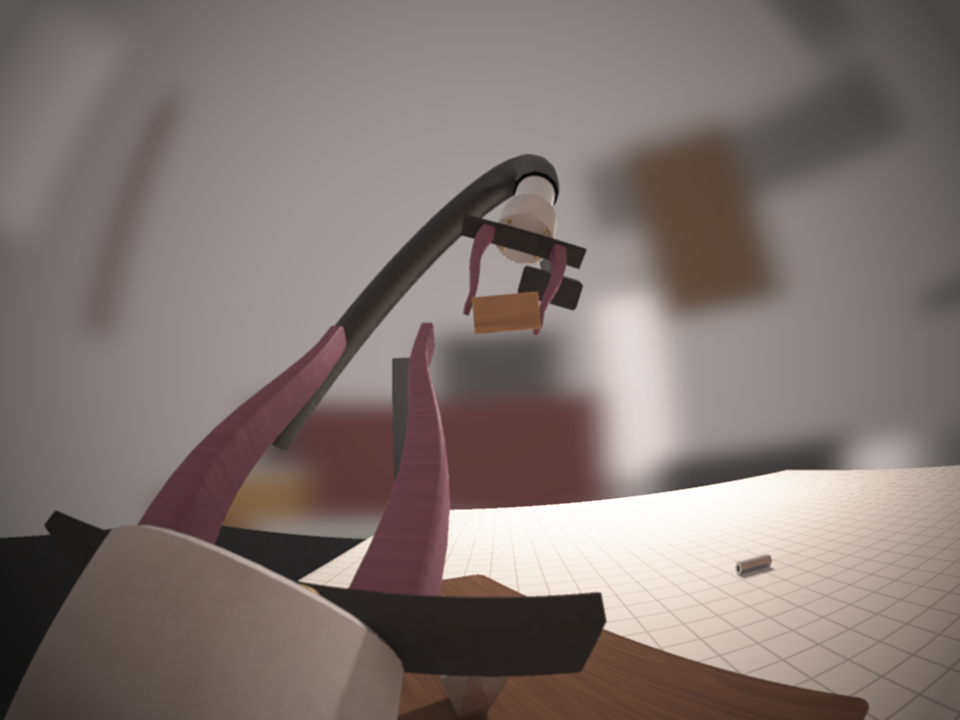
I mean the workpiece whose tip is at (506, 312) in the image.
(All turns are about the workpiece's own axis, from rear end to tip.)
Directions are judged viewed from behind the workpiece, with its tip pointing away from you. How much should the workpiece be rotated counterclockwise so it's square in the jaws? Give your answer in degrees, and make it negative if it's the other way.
21
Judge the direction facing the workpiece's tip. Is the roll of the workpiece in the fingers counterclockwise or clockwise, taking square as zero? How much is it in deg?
Counterclockwise, 21°
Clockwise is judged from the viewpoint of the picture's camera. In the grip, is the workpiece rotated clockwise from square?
No
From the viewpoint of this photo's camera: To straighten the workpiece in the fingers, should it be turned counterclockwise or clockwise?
Clockwise
